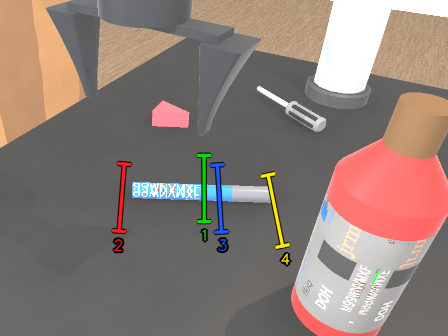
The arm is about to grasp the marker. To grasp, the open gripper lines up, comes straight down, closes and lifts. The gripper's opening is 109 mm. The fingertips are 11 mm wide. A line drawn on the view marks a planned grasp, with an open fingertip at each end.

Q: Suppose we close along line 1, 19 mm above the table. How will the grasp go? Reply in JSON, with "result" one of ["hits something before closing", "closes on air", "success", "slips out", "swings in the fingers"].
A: {"result": "closes on air"}
